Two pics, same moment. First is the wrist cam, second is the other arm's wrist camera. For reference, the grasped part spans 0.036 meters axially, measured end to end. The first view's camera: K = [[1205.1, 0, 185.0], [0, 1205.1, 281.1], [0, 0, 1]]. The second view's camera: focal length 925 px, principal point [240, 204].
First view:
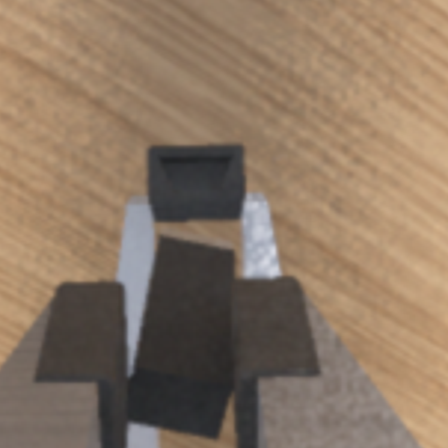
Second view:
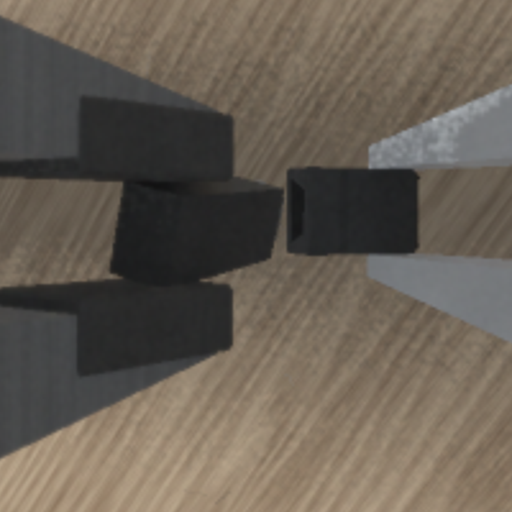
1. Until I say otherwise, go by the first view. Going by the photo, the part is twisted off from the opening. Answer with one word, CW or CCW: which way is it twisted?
CW
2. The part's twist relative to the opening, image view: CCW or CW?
CW
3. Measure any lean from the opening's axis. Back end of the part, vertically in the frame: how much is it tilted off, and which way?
39°, down
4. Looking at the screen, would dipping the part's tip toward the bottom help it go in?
Yes
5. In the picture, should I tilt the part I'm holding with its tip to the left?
Yes
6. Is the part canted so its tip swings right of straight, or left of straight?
Right
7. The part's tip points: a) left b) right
b
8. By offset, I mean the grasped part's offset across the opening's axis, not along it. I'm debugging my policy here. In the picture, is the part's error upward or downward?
Downward
